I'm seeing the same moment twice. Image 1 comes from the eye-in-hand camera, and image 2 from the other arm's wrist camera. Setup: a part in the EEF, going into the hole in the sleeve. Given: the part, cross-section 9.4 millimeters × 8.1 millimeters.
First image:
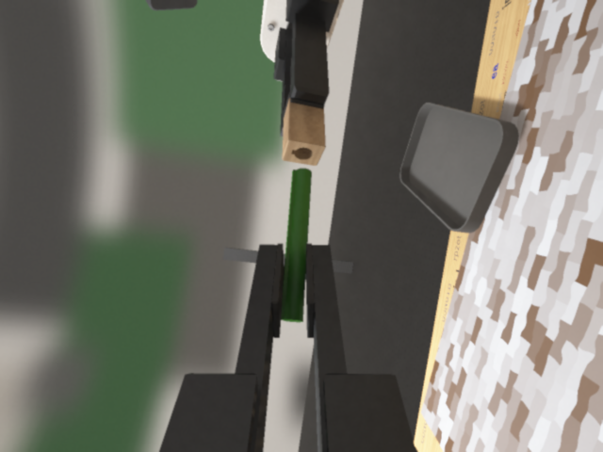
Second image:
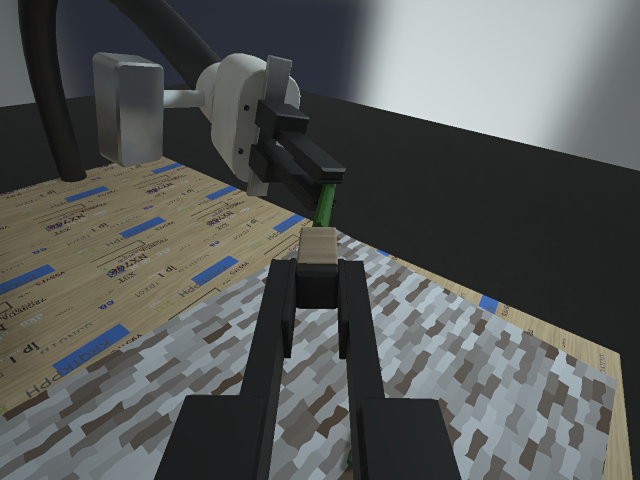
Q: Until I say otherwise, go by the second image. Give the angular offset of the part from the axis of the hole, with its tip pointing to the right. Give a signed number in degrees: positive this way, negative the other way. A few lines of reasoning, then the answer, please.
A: Tip at (318, 231)
50 mm back along its center line: (328, 188)
If it were straight, that would be at (320, 191)
The difference has a component of 8.1 px to the right
At about 1.61 px/mm, that's 8.1 / 1.61 = 5.0 mm
Its back end leans asin(5.0 / 50) = 6° that way, so its tip points to the left
Final answer: -6

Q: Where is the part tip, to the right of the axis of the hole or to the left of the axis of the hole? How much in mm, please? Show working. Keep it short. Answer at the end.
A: Tip at (318, 231), hole at (318, 244)
Gap along the axis ≈ 11.5 mm
Pushed straight in, it lands at (318, 244)
Its miss has a component of 0.0 px to the right
Scale that way ≈ 2.14 px/mm
Offset = 0.0 / 2.14 = 0.0 mm
Final answer: 0.0 mm

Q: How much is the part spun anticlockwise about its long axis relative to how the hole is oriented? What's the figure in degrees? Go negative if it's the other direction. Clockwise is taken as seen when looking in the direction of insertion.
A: -1

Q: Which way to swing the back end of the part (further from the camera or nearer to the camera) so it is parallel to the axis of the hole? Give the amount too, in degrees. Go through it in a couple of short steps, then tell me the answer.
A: Tip at (318, 231)
50 mm back along its center line: (328, 188)
If it were straight, that would be at (320, 191)
The difference has a component of 2.9 px nearer to the camera
At about 1.5 px/mm, that's 2.9 / 1.5 = 1.9 mm
Its back end leans asin(1.9 / 50) = 2° that way, so its tip points further from the camera
Final answer: further, 2°
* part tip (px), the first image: (303, 172)
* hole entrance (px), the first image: (303, 153)
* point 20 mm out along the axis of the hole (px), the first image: (303, 187)
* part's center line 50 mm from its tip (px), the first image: (296, 274)
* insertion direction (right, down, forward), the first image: [0.00, -0.89, 0.46]
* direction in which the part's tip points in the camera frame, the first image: [0.06, -0.92, 0.38]
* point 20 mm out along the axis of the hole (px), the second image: (319, 223)
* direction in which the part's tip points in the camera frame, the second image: [-0.12, 0.55, -0.83]
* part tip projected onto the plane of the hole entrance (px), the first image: (303, 153)
